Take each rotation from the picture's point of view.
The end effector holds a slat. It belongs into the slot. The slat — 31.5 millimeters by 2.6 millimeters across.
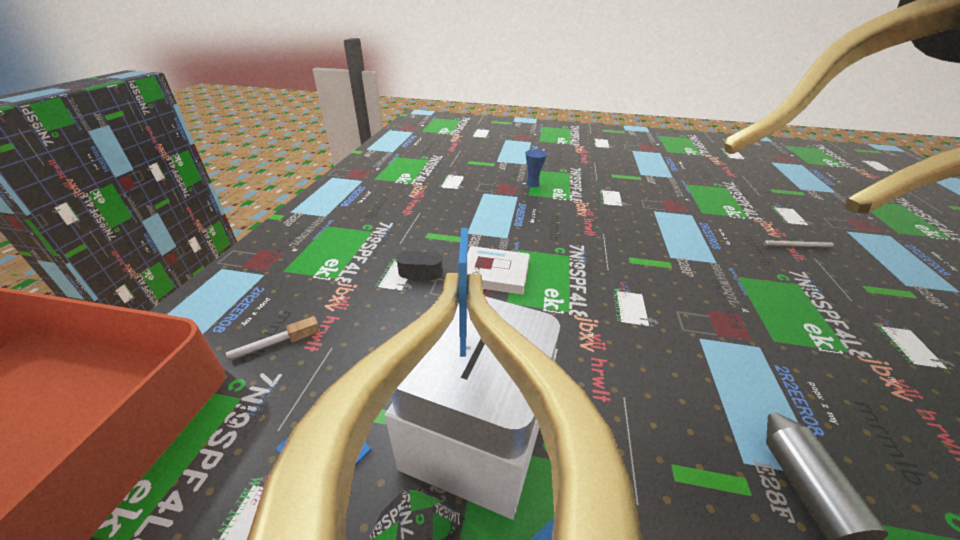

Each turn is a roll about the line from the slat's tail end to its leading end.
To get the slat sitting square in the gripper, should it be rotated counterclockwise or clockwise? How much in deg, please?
0°
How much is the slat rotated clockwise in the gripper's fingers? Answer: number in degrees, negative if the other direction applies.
0
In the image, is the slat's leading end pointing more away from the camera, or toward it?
Away
